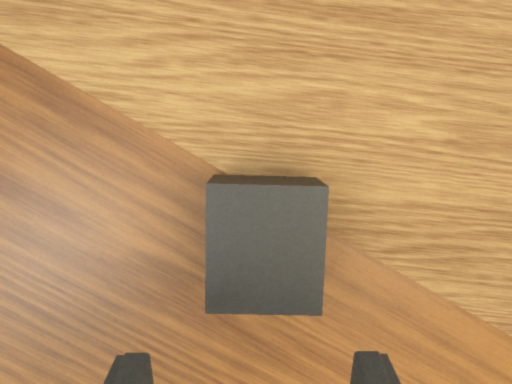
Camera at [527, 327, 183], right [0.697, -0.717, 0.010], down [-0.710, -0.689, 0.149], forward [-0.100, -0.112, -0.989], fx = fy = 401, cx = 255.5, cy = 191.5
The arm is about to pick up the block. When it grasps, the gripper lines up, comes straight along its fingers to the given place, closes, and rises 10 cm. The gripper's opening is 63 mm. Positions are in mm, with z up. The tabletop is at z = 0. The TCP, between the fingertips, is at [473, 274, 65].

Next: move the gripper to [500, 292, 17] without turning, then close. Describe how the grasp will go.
It's held firmly, and lifts cleanly.
